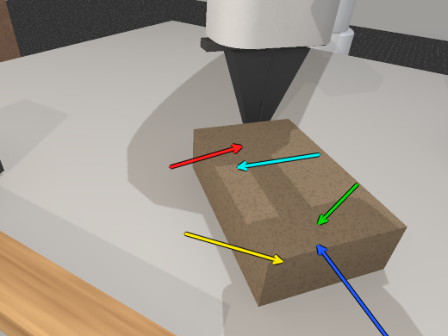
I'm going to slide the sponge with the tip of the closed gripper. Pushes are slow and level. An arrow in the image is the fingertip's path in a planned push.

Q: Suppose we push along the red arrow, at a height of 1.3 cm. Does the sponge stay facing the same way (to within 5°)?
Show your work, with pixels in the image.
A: The push goes from (170, 167) to (240, 146).
In the image, it goes mostly right.
The center of mass is at (276, 190).
The push's line passes above the center of mass.
Pushing right, above the center of mass, turns it clockwise.
Answer: No
